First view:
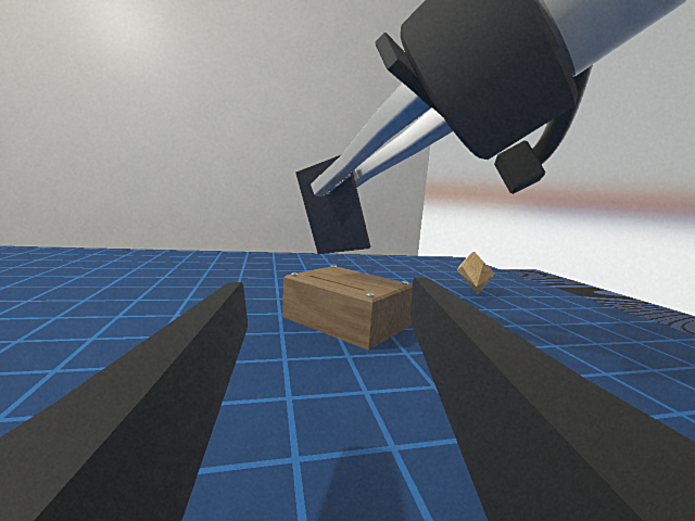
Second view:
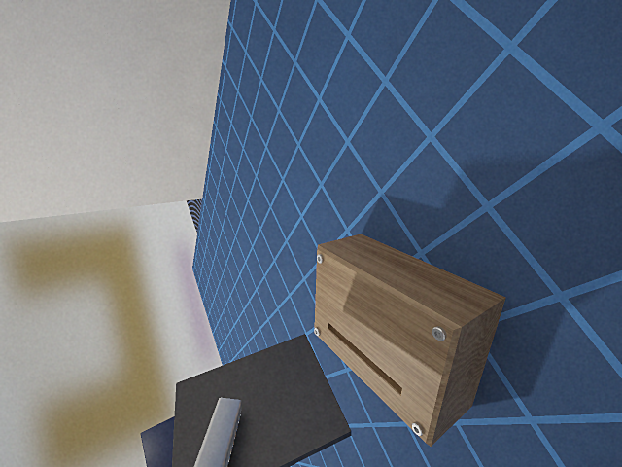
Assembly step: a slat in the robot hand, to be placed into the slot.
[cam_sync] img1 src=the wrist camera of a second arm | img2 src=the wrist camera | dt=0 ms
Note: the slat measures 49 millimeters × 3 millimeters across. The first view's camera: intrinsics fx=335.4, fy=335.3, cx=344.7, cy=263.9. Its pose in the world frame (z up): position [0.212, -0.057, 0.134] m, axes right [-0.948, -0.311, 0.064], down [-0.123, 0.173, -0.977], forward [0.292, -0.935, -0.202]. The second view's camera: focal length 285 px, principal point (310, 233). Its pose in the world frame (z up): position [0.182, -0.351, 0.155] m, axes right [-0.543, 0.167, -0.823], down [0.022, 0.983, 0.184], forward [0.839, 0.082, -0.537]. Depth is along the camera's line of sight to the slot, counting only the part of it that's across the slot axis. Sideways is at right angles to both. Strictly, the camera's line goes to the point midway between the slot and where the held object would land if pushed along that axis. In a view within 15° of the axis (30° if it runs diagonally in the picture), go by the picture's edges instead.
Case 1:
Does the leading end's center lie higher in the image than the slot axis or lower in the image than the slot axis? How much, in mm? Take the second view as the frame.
Lower, 0.9 mm

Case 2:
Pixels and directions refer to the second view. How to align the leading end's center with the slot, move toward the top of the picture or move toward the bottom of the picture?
Up

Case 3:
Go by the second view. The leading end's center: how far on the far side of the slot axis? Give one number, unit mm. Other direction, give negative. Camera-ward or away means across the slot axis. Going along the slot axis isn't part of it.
-2.9

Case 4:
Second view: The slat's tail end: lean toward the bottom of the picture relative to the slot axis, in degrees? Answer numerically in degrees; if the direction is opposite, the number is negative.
-5.6

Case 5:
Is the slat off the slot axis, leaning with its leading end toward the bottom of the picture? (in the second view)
Yes

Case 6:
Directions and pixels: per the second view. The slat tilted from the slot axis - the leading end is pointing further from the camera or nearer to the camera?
Nearer

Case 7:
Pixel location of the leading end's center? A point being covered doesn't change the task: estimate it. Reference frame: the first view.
(342, 251)

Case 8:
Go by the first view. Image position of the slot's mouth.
(336, 282)

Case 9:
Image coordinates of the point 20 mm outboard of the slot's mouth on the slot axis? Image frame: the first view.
(338, 255)

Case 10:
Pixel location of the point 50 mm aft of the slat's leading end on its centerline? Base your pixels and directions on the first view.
(324, 180)

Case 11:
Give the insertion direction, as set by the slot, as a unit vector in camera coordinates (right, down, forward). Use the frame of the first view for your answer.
[-0.06, 0.98, 0.20]

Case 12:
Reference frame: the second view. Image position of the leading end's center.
(324, 376)

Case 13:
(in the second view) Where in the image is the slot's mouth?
(359, 354)

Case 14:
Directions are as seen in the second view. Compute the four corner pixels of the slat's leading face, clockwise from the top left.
(305, 333), (351, 430), (351, 435), (306, 337)

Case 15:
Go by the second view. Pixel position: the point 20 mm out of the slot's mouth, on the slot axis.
(326, 372)

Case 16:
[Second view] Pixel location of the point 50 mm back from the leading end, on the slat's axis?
(206, 427)

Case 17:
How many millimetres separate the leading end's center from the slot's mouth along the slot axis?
23.0 mm

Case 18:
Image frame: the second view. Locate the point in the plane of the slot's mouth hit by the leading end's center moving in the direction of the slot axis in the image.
(363, 354)

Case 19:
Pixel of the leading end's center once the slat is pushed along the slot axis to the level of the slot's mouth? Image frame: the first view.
(340, 282)
